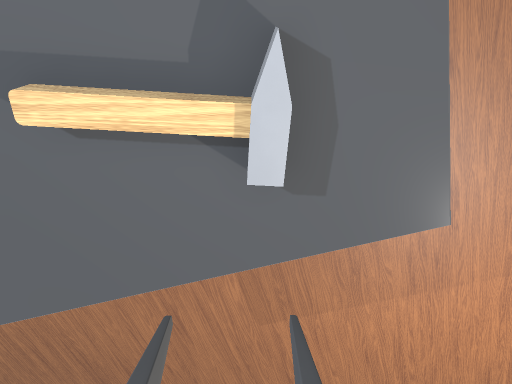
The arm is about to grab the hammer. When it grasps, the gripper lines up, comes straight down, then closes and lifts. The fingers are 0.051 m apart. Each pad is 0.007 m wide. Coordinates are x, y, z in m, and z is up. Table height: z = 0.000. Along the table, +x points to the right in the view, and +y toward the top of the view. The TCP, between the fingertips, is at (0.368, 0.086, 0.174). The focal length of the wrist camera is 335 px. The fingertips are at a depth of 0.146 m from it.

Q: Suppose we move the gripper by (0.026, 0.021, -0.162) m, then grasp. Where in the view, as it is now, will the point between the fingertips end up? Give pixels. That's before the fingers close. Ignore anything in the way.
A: (273, 145)

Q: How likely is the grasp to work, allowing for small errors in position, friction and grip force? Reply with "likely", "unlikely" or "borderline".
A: likely

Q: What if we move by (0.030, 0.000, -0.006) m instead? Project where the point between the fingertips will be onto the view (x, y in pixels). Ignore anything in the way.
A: (299, 308)
